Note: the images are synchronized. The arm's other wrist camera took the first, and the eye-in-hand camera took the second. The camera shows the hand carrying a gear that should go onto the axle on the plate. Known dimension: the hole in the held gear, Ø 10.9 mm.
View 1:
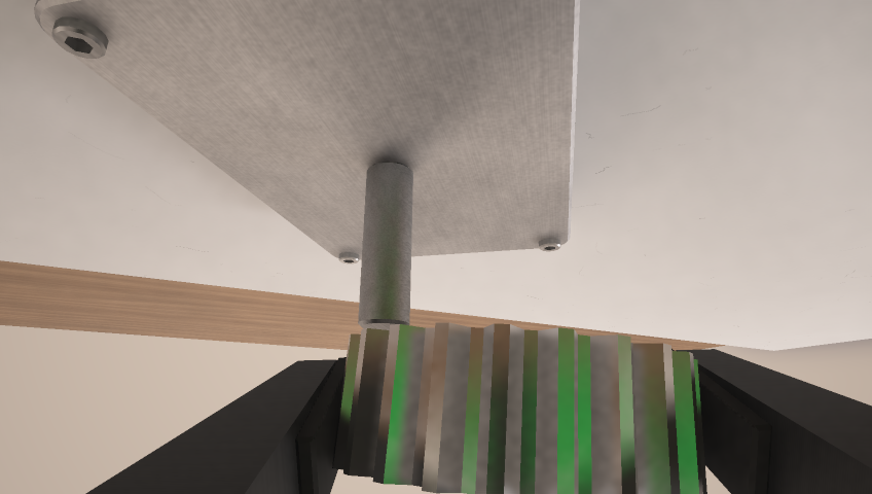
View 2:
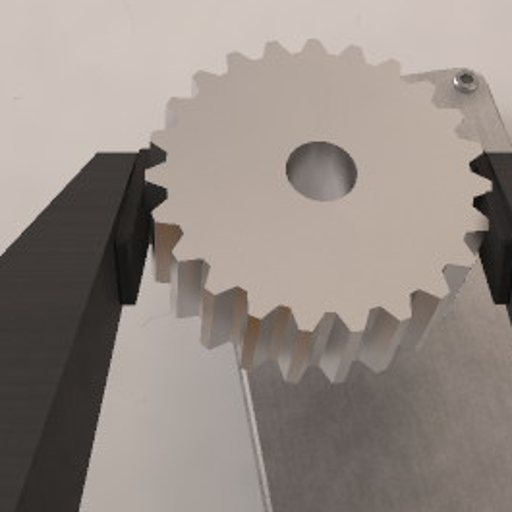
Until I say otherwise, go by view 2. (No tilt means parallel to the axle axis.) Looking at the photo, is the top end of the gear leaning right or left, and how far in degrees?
Right, 4°
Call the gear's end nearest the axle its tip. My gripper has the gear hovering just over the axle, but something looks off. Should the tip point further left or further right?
Further right.
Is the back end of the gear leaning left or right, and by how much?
Right, 4°
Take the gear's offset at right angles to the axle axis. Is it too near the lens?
Yes
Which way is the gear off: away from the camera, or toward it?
toward
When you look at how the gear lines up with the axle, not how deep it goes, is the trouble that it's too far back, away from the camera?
No
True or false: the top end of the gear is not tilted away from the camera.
False
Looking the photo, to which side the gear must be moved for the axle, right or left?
Right
